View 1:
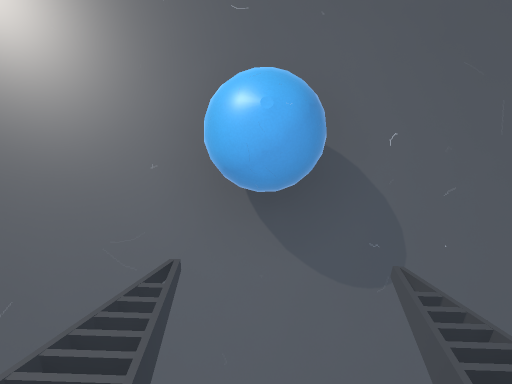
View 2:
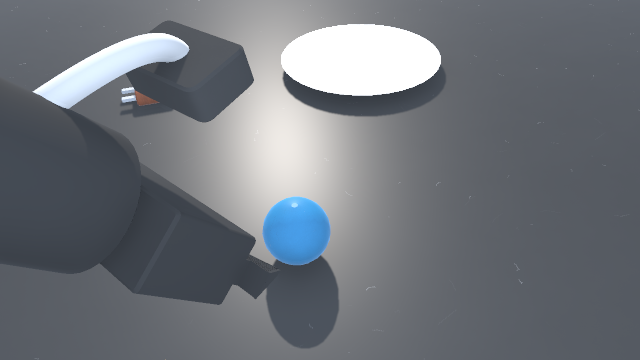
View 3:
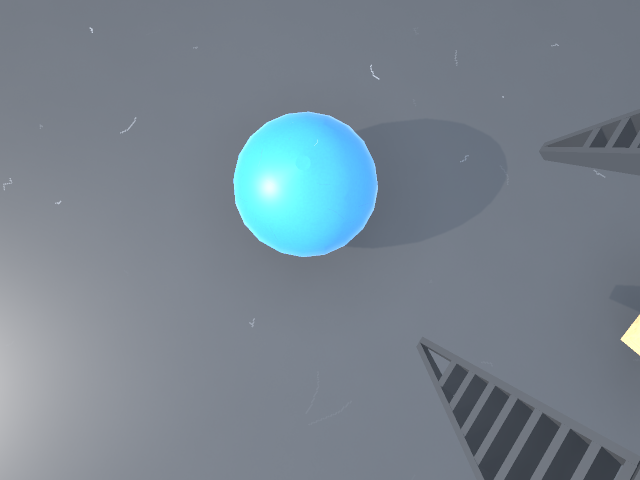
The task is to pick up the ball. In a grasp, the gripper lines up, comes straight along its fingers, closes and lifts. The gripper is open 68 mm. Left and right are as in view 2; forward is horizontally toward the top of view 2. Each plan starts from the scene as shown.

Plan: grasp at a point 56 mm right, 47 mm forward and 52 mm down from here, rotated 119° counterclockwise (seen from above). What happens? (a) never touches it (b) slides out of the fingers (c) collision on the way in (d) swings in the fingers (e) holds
b

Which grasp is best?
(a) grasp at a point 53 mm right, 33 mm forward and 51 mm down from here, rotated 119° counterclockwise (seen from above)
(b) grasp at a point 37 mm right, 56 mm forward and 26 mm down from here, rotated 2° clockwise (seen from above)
(b)

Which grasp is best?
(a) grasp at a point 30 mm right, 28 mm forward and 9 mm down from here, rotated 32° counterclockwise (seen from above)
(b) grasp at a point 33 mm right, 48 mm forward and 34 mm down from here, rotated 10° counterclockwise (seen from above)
(b)

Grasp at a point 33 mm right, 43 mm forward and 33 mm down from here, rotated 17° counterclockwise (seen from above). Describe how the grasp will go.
It's held firmly, and lifts cleanly.

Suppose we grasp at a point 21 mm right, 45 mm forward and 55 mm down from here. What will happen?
A finger catches its edge, and pushes it aside.

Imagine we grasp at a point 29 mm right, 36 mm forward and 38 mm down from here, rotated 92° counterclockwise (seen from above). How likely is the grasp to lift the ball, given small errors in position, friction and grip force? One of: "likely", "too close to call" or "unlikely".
unlikely

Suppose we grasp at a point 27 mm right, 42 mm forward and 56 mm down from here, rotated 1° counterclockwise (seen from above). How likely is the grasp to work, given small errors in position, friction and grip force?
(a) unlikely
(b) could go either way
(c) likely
a
